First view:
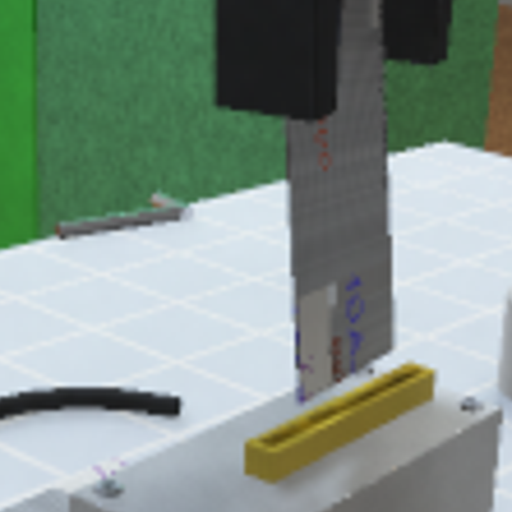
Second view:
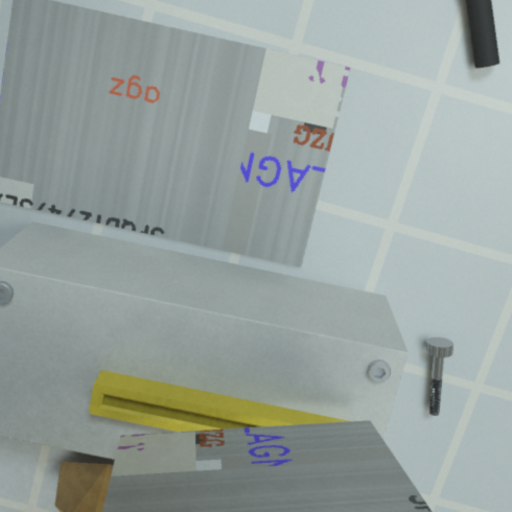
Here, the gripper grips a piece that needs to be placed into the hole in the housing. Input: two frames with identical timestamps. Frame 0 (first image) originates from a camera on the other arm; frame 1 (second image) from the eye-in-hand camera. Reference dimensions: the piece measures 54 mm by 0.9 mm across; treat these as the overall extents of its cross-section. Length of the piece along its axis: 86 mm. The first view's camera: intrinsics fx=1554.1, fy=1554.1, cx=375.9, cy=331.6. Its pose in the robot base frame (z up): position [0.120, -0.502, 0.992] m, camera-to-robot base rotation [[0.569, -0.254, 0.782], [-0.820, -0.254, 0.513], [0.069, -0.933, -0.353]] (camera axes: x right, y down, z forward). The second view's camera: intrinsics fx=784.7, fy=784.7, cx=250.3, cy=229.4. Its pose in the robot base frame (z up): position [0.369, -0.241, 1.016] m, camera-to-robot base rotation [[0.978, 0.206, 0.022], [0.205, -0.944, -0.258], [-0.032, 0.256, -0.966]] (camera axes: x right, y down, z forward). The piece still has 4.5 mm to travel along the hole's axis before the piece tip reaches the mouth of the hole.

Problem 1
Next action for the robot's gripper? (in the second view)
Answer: Swing the piece's back end 5° left and 10° to the far side, pivoting on its leading end. Roll it 14° clockwise, as seen from its back end. Shift the piece 5 mm left and 2 mm to the far side. Then push it straight in.
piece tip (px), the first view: (350, 375)
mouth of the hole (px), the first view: (346, 404)
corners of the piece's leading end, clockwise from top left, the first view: (300, 402), (389, 351), (393, 351), (304, 403)
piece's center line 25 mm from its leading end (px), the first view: (345, 262)
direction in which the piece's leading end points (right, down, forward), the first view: [0.04, 0.98, 0.19]
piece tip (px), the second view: (246, 429)
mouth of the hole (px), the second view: (224, 425)
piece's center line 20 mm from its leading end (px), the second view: (254, 465)
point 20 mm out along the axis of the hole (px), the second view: (218, 476)
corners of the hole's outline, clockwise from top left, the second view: (103, 395), (348, 446), (345, 455), (101, 405)
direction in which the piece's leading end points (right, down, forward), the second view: [-0.08, -0.10, 0.99]
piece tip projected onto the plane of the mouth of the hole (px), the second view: (247, 419)
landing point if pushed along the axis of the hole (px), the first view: (348, 394)

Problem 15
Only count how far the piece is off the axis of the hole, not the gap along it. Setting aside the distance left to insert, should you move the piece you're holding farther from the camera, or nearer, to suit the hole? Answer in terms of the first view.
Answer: Nearer

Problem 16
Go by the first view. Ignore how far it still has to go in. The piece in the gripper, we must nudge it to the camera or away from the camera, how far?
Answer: To the camera, 5 mm.
